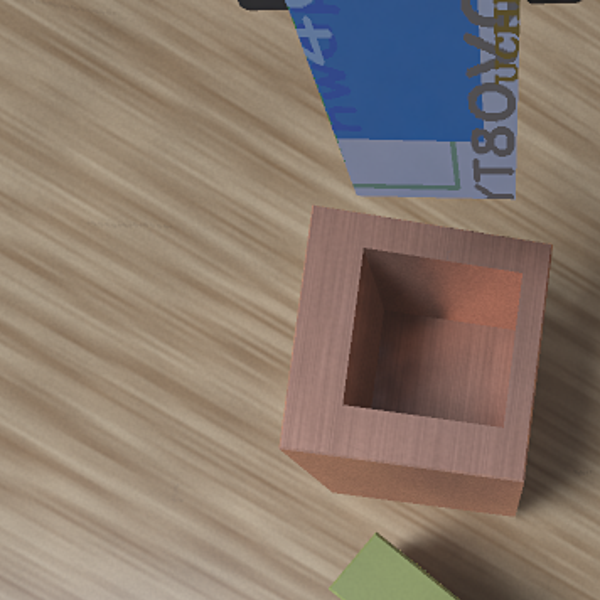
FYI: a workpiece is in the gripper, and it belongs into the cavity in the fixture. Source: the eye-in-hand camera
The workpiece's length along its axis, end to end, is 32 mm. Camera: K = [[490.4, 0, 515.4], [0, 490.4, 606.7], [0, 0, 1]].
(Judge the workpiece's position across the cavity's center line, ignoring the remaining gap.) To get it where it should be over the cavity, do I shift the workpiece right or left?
left
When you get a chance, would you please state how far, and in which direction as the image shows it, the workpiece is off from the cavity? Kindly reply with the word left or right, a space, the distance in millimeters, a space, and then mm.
right 5.6 mm
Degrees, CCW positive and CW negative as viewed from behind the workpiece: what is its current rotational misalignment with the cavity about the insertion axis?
7°
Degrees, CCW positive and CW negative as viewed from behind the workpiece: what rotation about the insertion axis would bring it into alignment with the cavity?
-7°
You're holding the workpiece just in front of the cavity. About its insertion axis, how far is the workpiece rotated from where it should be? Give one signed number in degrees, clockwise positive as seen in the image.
-7°
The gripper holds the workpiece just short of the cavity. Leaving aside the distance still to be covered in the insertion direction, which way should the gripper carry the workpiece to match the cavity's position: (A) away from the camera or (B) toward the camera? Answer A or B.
B
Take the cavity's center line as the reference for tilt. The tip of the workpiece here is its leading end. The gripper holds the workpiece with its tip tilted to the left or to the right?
The tip is tilted to the right.
